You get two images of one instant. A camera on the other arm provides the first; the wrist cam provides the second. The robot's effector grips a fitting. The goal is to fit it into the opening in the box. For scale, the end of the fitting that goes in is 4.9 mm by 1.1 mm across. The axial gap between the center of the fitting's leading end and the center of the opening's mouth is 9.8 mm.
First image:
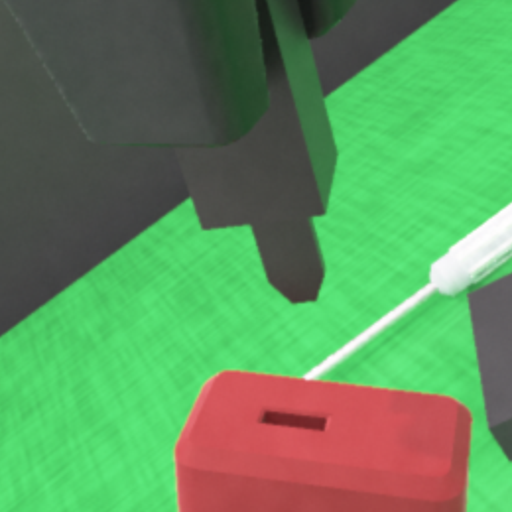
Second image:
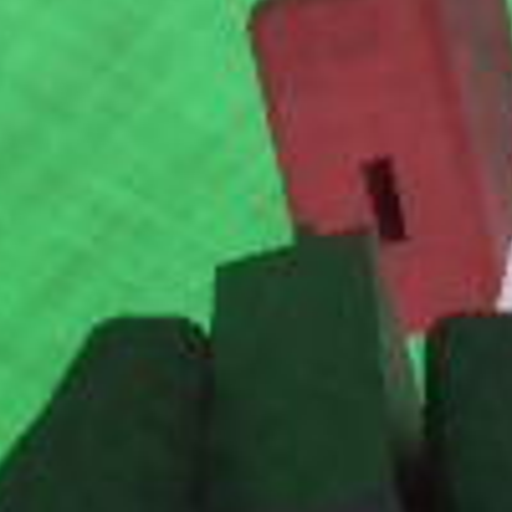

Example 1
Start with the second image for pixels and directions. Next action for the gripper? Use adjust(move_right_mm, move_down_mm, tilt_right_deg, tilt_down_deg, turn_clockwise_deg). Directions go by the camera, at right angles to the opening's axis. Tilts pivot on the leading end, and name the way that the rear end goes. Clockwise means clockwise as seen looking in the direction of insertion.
adjust(3.2, -0.4, -9, -10, 3)
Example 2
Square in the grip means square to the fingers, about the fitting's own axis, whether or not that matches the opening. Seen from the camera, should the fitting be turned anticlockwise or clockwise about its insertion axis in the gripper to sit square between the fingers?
Clockwise
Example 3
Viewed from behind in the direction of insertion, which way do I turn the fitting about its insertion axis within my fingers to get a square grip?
Clockwise
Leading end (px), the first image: [304, 301]
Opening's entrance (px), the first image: [294, 418]
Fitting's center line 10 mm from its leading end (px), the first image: [276, 204]
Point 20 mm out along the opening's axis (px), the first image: [291, 212]
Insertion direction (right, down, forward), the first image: [0.00, 0.92, 0.39]
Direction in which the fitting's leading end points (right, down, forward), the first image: [0.22, 0.87, 0.44]
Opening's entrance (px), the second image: [385, 201]
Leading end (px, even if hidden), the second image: [314, 240]
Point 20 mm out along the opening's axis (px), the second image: [345, 279]
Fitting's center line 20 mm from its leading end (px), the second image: [319, 397]
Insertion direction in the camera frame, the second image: [0.15, -0.12, 0.98]
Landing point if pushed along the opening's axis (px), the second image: [336, 205]
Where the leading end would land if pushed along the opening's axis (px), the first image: [305, 395]
